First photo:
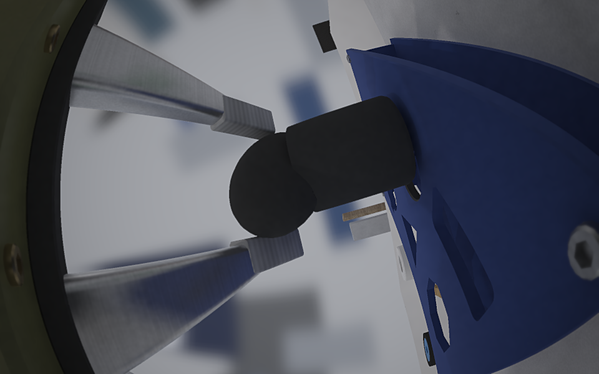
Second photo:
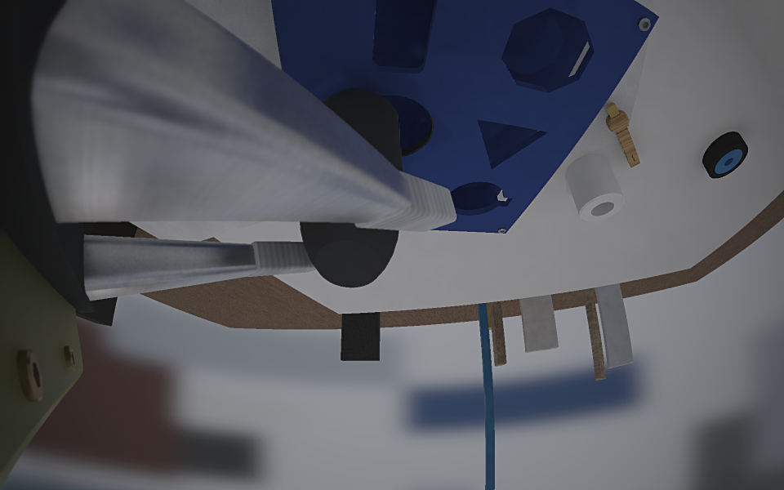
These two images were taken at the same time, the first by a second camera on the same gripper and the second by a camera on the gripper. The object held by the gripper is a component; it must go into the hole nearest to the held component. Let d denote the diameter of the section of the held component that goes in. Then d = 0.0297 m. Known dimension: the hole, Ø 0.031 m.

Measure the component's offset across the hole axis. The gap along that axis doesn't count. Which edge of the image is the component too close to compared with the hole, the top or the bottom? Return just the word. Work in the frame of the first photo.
top
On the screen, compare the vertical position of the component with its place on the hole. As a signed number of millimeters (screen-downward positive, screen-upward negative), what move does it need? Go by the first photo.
+8 mm
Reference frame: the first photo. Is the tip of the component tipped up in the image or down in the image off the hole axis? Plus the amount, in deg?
1.2° up
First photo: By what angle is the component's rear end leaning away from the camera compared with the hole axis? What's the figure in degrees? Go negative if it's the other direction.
-0.2
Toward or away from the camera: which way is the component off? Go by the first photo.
Toward the camera
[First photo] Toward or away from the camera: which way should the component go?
Away from the camera
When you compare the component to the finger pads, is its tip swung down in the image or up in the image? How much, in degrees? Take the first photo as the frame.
1.8° up
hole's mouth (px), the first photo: (404, 159)
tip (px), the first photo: (398, 138)
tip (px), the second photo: (357, 121)
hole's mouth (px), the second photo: (390, 129)
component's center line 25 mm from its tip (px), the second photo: (353, 174)
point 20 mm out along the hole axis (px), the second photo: (391, 169)
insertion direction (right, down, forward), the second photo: [-0.01, -0.90, 0.44]
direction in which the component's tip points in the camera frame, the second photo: [-0.03, -0.89, 0.45]
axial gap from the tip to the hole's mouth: 0.003 m
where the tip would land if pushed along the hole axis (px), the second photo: (357, 116)
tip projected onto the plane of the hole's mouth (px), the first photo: (405, 136)
